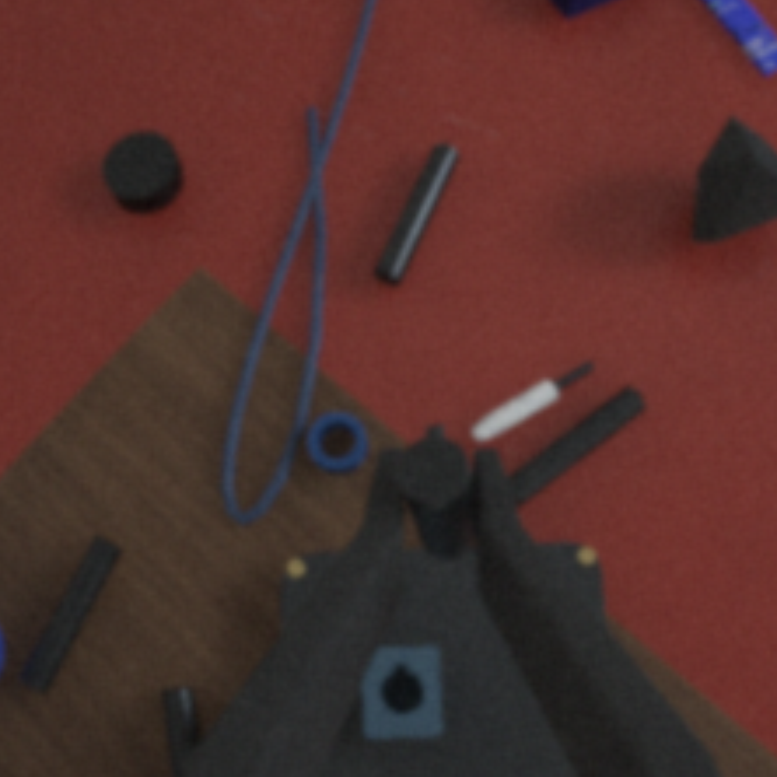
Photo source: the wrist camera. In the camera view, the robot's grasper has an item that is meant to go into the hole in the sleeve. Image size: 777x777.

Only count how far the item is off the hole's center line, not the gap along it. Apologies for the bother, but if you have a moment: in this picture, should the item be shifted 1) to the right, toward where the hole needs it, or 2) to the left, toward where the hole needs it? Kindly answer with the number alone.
2
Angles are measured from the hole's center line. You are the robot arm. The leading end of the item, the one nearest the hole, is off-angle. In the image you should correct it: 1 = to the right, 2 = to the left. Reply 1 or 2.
2
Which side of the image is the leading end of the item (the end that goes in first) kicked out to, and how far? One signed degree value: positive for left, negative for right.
-3.5°
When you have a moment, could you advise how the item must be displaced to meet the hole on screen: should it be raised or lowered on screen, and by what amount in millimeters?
Lowered, 32.2 mm
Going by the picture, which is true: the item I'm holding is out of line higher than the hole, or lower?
higher
